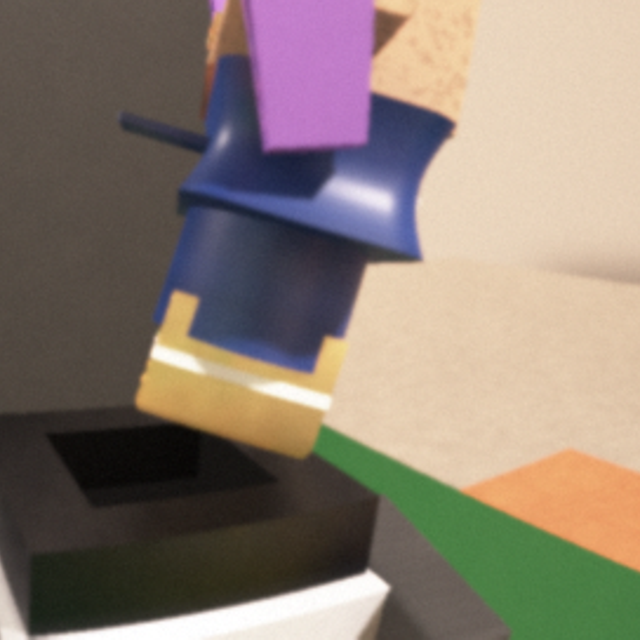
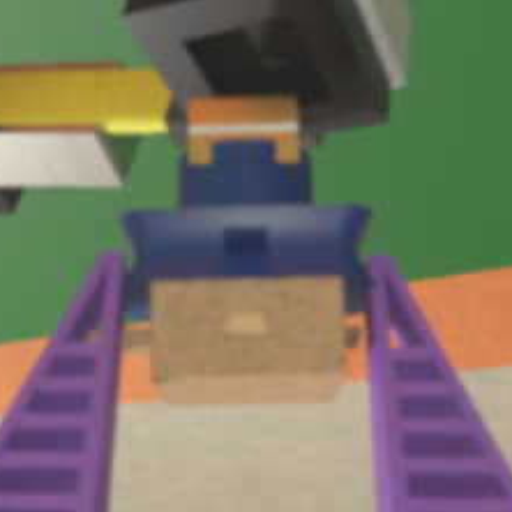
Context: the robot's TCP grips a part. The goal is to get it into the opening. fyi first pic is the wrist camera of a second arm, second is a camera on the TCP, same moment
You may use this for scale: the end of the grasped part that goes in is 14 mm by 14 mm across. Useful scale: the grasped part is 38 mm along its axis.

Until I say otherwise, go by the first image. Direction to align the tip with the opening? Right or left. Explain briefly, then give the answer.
Tip at [216, 419], opening at [155, 458]
Gap along the axis ≈ 4.5 mm
Pushed straight in, it lands at [212, 467]
Its miss has a component of 57.5 px right
Scale that way ≈ 11.64 px/mm
Offset = 57.5 / 11.64 = 4.9 mm
So: Left

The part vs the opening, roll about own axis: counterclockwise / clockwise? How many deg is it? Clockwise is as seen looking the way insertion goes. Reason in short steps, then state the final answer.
Across its tip, its midline runs from [141, 395] to [290, 440]
Matched to the opening, that would run from [146, 402] to [280, 432]
So it's rolled about 24° clockwise
So: Clockwise, 24°

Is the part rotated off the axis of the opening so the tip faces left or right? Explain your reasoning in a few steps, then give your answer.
Tip at [216, 419]
20 mm back along its center line: [291, 192]
If it were straight, that would be at [229, 182]
The difference has a component of 65.7 px right
At about 11.99 px/mm, that's 65.7 / 11.99 = 5.5 mm
Its back end leans asin(5.5 / 20) = 16° that way, so its tip points left
So: Left

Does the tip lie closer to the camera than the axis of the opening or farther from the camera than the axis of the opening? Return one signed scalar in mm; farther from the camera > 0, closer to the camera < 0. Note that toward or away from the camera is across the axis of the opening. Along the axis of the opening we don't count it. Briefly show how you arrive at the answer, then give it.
The first image: tip at [216, 419], opening at [155, 458]
The second image: tip at [243, 119], opening at [258, 71]
Let g be the gap along the axis, d the offset away from the first image's camera, and s the offset to the right in the first image
s ≈ 4.9 mm
In the first image it looks 3.5 mm out along the axis: 0.92 g + 0.4 d - 0.01 s = 3.5
In the second image it looks -0.7 mm across the axis (right is positive): 0.99 d + 0.13 s = -0.7
Solving: g = 4.4 mm, d = -1.4 mm
So: -1.4

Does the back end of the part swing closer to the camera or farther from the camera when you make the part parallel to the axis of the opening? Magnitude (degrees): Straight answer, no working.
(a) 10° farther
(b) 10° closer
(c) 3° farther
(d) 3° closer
b

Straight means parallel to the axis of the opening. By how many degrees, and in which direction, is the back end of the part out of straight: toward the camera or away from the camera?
10°, away from the camera
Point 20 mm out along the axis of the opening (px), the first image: [166, 234]
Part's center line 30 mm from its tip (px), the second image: [248, 332]
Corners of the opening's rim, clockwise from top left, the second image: [180, 40], [291, 15], [333, 101], [229, 121]
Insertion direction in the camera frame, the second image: [0.16, -0.82, 0.55]
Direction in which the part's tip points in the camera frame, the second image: [-0.02, -0.95, 0.31]
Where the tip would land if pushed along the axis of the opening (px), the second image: [248, 96]
